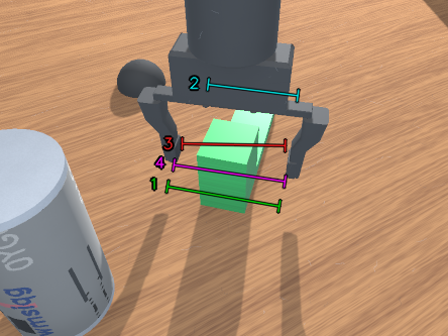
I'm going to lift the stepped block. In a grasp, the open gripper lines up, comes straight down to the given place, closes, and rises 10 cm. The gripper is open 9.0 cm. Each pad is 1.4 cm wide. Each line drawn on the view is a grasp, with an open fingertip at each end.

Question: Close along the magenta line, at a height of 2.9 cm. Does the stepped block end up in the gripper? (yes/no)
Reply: yes
